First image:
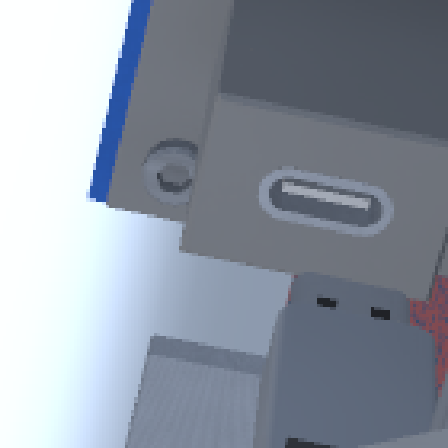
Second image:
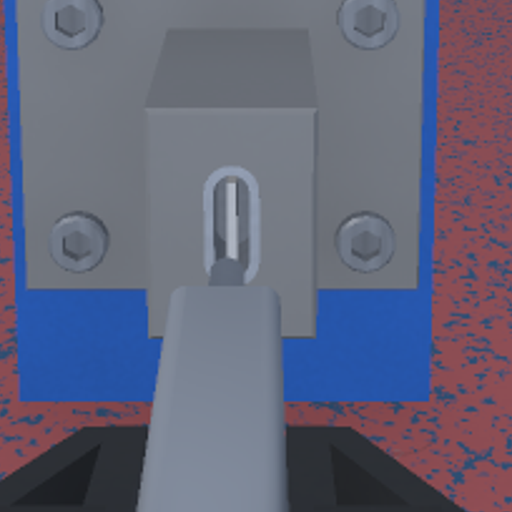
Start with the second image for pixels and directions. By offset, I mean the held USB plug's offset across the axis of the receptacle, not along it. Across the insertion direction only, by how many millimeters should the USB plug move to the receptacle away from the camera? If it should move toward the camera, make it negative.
-2 mm
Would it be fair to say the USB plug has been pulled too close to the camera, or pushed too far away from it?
pushed
